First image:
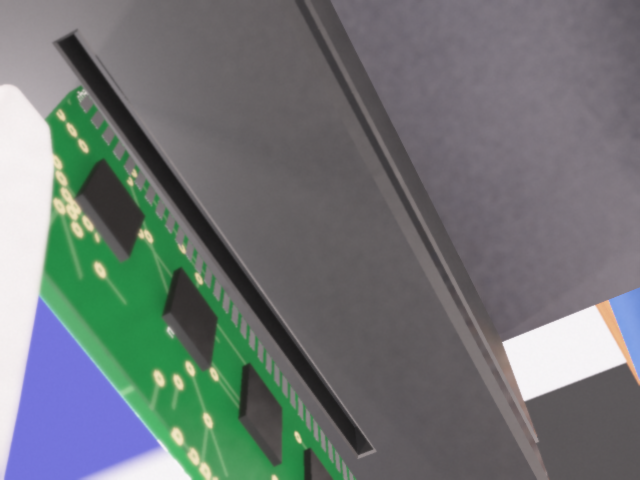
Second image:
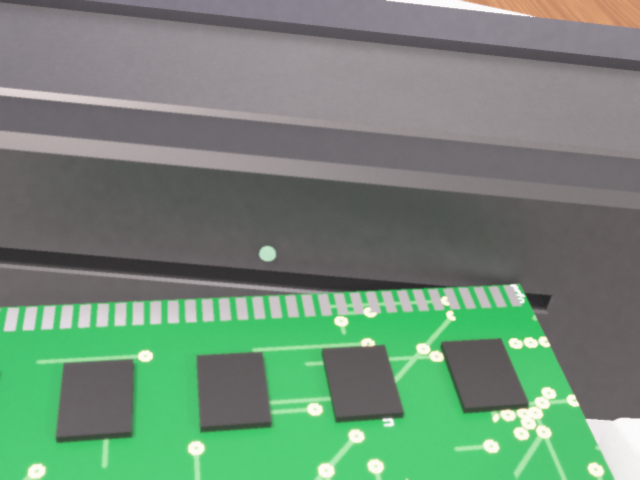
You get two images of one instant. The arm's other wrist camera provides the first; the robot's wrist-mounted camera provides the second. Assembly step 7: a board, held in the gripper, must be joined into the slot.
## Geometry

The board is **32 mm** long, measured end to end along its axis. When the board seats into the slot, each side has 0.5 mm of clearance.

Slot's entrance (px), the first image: (244, 285)
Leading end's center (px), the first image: (251, 339)
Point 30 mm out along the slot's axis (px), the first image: (241, 473)
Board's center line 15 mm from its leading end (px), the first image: (247, 413)
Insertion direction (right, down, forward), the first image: [-0.06, -0.57, 0.82]
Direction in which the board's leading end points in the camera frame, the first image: [-0.04, -0.43, 0.90]
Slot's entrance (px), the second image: (265, 280)
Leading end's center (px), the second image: (230, 300)
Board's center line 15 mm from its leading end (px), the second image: (240, 399)
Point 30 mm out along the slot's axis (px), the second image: (249, 474)
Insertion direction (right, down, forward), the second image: [0.00, -0.60, 0.80]
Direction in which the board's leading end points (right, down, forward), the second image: [-0.15, -0.65, 0.75]
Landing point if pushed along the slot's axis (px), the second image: (234, 270)
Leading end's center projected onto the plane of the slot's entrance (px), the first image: (252, 309)
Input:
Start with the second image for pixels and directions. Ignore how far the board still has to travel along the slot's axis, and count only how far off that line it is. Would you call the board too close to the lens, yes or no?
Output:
Yes
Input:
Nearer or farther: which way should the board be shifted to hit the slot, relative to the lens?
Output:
Farther
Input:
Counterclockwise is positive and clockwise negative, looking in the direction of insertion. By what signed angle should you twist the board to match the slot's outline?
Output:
-1.8°
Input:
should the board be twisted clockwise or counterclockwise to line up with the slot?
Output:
clockwise
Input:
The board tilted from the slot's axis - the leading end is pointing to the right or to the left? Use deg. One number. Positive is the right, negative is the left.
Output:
-9.0
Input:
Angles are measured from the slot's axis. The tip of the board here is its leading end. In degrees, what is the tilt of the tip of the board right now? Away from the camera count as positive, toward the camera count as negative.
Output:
-2.9°
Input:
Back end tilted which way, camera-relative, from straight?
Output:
Away from the camera.
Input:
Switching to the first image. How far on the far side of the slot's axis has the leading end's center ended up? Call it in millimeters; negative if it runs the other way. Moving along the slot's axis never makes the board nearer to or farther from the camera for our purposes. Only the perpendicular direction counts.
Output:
+4.0
